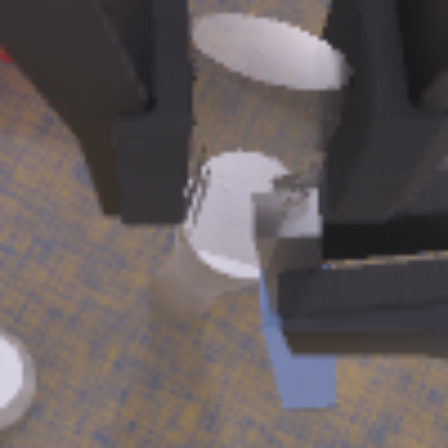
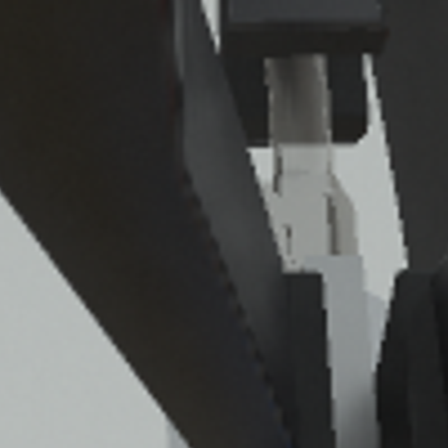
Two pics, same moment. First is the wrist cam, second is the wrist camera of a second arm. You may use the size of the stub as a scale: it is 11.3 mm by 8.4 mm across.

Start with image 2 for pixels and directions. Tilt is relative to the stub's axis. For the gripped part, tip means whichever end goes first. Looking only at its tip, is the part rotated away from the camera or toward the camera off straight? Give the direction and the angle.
Away from the camera, 9°

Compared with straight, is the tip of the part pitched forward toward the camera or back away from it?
The tip is pitched back away from the camera.

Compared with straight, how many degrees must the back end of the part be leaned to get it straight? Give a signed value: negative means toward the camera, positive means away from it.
+9°

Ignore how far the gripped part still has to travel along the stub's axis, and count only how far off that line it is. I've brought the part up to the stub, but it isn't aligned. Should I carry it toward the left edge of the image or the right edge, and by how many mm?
The right edge, 3 mm

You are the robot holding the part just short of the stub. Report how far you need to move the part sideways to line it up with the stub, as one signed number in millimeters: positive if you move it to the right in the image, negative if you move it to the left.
+3 mm

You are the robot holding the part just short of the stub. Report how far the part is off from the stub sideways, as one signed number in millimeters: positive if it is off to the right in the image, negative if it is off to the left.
-3 mm

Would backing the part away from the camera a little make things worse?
Yes
